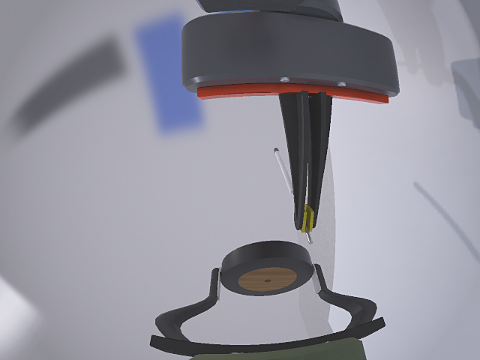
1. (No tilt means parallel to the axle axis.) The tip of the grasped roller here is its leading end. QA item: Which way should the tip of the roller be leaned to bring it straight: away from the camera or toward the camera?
The tip should be leaned 2° away from the camera.

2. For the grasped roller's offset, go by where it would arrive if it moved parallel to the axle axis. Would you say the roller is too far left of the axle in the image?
Yes
